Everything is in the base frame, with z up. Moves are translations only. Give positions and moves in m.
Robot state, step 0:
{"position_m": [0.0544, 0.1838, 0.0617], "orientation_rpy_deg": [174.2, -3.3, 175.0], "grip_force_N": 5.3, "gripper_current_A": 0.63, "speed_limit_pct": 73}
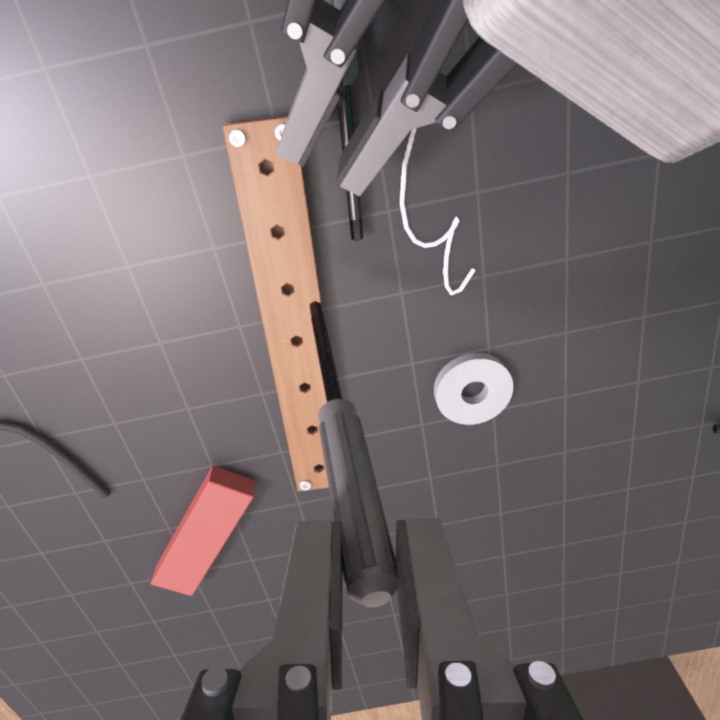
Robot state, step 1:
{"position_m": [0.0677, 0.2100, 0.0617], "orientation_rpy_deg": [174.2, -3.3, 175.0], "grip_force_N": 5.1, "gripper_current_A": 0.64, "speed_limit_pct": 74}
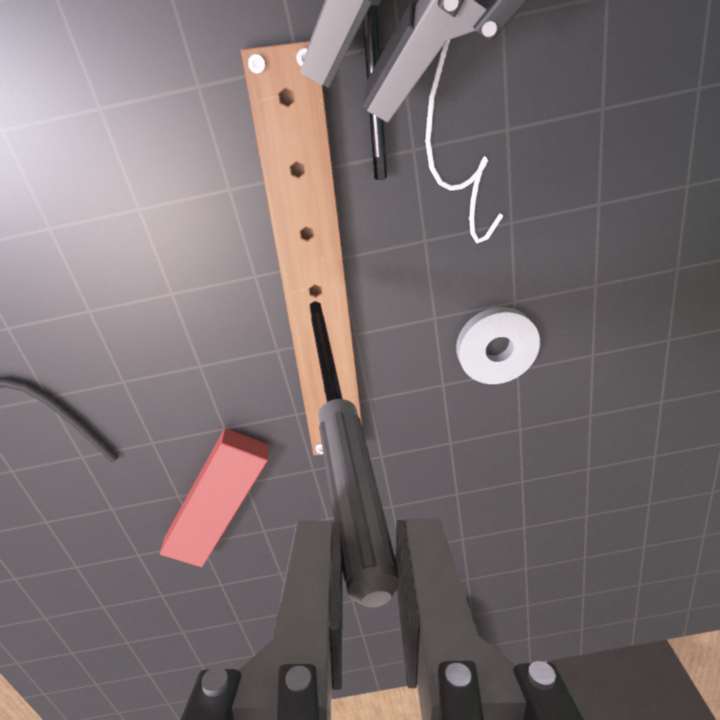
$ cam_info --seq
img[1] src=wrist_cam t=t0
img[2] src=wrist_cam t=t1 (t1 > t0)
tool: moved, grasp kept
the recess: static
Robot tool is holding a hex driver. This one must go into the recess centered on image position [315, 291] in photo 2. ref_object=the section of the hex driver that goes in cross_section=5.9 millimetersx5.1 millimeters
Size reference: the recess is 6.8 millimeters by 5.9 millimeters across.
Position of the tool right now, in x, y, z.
[0.0677, 0.2100, 0.0617]
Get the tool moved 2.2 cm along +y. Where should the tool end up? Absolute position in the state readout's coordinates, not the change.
[0.0677, 0.2320, 0.0617]
